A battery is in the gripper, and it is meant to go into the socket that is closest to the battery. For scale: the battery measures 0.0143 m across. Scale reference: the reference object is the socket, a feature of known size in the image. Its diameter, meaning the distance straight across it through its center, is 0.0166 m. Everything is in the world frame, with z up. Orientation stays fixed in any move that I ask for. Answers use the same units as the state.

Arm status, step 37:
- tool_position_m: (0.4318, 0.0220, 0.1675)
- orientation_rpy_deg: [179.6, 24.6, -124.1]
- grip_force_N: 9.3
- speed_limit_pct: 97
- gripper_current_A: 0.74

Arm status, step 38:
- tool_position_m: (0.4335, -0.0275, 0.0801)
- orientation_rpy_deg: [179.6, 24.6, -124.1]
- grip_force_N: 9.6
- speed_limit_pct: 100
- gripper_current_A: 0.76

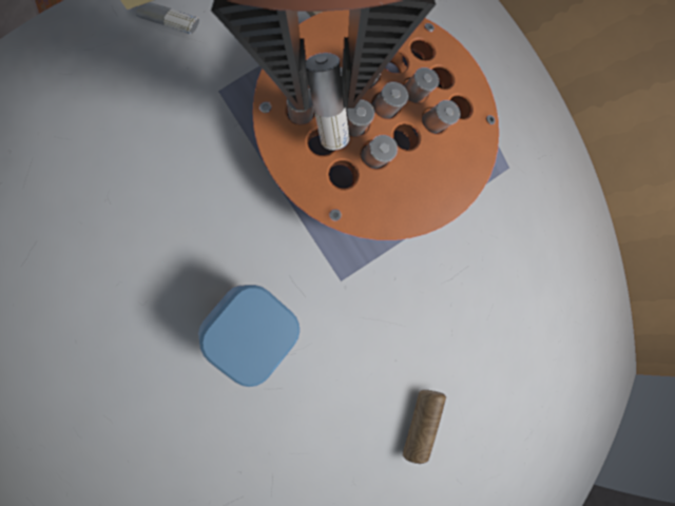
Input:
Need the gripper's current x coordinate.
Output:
0.4335

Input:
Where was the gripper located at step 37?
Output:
(0.4318, 0.0220, 0.1675)
